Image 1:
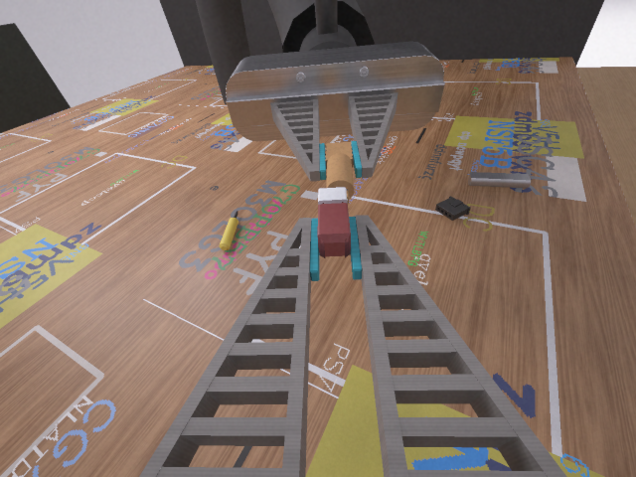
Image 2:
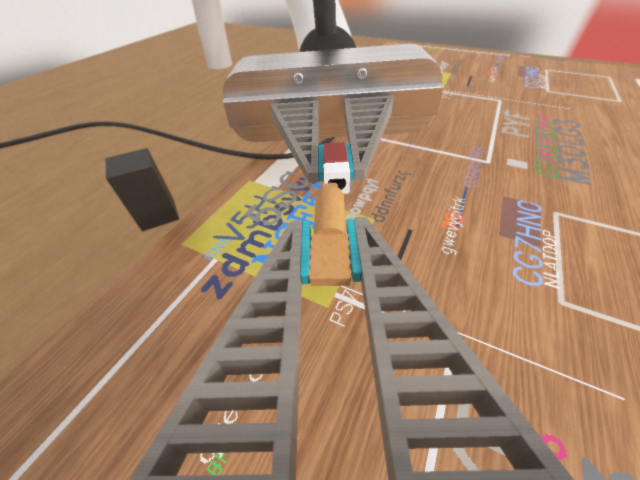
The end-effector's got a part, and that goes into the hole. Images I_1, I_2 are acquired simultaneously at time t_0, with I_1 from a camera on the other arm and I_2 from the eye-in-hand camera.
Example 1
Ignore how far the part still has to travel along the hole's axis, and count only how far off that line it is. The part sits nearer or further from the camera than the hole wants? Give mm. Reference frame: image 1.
Further, 1.2 mm.
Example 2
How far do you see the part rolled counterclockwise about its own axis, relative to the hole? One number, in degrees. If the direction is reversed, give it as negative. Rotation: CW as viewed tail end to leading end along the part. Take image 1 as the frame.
-1
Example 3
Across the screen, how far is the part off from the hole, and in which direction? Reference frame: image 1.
2.8 mm to the right
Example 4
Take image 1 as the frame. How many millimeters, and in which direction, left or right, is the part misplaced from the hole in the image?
2.8 mm, right
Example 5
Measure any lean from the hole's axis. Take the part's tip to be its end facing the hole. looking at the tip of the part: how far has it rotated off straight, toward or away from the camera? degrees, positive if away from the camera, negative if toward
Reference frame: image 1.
-2°
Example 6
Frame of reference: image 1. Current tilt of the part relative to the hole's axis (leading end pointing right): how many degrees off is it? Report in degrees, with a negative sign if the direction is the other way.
-1
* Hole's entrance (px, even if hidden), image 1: (332, 199)
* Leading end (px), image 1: (340, 200)
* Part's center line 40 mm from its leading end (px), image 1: (338, 148)
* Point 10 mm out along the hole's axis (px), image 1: (331, 182)
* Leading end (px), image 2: (329, 186)
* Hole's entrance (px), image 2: (337, 183)
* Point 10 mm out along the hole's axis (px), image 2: (338, 200)
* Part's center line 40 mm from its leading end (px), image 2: (330, 275)
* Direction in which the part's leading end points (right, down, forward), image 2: [0.03, -0.74, 0.67]
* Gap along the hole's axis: 0.3 mm
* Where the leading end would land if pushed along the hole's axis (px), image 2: (329, 186)
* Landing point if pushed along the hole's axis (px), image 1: (340, 201)
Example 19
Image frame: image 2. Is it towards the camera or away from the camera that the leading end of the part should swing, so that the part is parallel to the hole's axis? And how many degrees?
Away, 2 degrees
